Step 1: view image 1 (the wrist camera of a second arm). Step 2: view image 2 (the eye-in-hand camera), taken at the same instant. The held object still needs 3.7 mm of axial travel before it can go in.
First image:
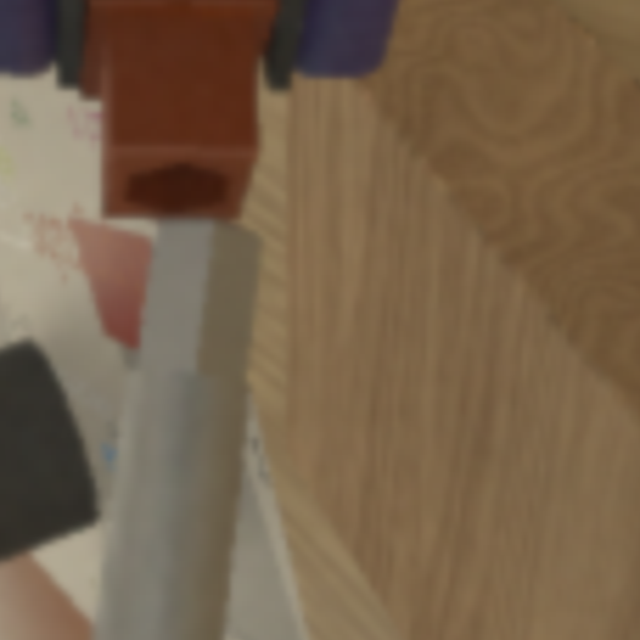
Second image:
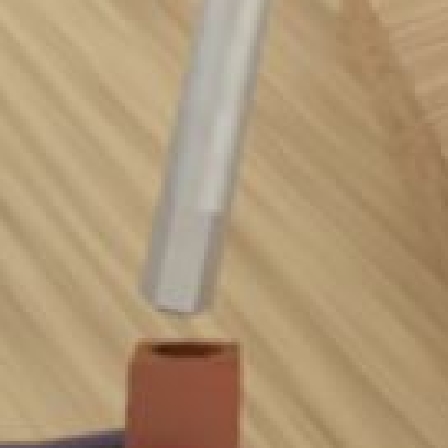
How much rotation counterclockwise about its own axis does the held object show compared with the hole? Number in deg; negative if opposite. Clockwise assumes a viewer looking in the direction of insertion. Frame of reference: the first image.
1
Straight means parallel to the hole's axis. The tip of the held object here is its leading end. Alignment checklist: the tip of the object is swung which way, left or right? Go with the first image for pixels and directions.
right
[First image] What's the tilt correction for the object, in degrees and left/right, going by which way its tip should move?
9° left
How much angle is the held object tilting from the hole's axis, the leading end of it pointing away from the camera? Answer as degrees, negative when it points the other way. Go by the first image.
-10
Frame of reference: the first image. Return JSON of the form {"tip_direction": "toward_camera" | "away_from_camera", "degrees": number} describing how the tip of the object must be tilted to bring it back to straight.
{"tip_direction": "away_from_camera", "degrees": 10}
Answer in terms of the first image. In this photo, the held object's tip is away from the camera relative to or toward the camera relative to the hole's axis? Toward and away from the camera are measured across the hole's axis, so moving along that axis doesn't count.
toward
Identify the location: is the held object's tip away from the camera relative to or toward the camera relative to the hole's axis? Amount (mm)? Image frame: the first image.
toward, 1 mm
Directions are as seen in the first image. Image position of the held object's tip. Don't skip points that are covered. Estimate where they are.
(208,230)
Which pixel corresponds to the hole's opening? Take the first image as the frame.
(178,189)
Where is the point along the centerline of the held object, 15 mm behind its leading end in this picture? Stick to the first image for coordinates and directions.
(179,463)
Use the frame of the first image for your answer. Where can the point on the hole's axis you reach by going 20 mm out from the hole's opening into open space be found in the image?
(188,485)
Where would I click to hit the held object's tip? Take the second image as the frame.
(174,304)
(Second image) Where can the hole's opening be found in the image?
(187,349)
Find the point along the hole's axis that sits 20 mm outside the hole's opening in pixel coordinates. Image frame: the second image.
(194,131)
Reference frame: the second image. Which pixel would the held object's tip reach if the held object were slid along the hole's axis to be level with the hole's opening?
(172,346)
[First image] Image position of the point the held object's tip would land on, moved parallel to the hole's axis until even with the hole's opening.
(206,180)
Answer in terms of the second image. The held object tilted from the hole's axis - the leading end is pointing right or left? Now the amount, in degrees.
left, 10°
